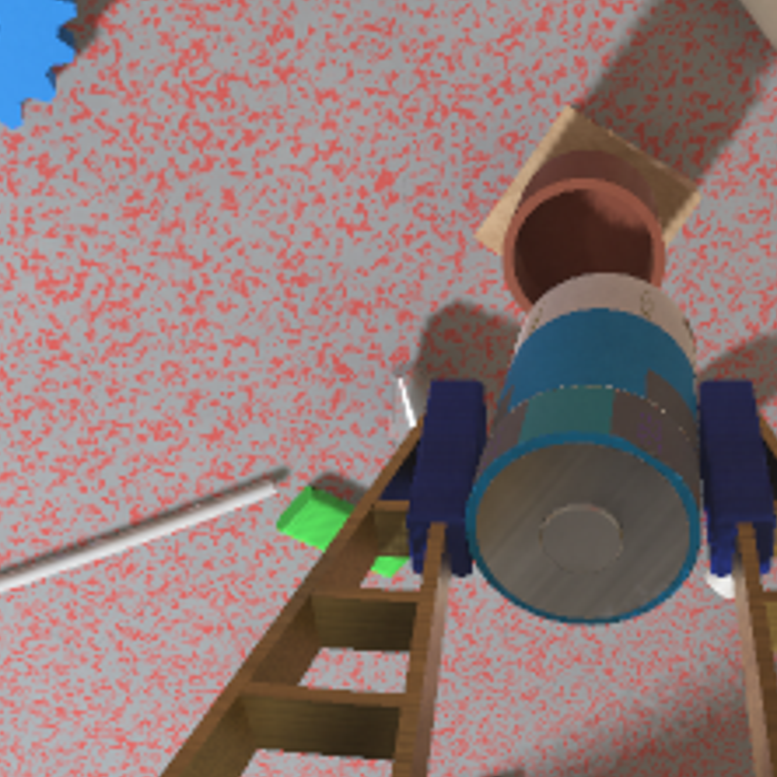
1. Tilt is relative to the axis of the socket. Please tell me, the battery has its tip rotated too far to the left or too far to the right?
Too far to the right.
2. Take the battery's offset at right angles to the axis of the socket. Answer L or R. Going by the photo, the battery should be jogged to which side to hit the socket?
L
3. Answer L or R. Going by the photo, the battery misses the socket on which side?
R
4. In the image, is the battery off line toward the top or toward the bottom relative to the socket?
Toward the bottom
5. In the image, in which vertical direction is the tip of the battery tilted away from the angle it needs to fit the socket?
Up
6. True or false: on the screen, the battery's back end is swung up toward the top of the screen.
False
